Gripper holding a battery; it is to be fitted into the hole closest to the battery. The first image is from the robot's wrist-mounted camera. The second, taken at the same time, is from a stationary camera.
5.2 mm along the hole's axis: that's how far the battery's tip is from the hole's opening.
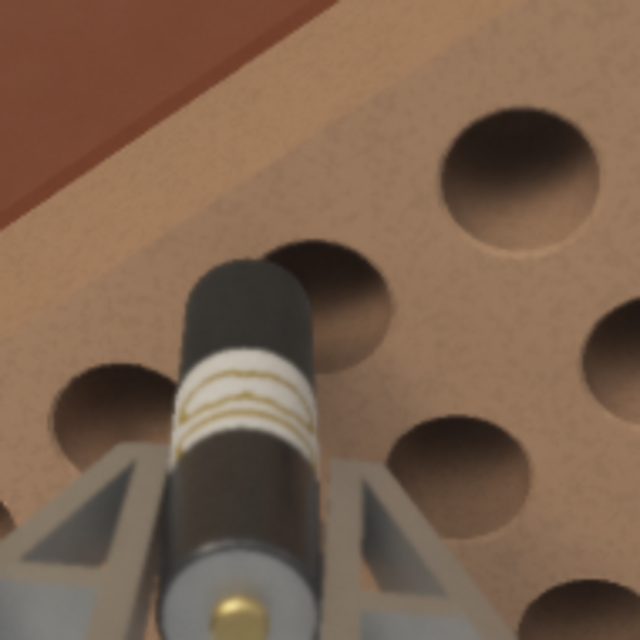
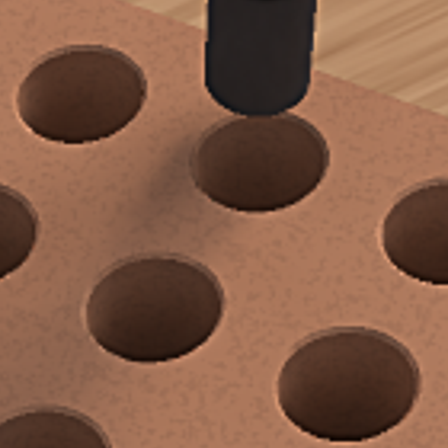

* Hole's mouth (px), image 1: [315, 311]
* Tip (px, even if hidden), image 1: [248, 314]
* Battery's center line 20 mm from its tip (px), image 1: [244, 431]
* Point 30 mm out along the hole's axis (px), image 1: [298, 520]
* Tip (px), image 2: [256, 80]
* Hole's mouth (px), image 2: [259, 160]
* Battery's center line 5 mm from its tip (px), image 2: [259, 45]
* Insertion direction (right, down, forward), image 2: [0.07, 0.60, 0.80]
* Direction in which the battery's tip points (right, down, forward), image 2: [-0.03, 0.58, 0.81]
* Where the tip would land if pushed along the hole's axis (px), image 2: [259, 116]
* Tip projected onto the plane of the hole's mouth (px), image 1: [252, 284]
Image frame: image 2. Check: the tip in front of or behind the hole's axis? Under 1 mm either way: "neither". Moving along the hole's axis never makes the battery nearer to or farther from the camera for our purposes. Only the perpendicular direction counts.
Behind
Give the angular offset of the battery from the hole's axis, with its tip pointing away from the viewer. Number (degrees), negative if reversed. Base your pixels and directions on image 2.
2
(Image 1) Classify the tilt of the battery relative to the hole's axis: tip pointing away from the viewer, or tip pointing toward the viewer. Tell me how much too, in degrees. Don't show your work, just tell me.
5° away
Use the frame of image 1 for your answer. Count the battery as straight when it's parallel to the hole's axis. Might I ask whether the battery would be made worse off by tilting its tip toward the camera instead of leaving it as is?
No
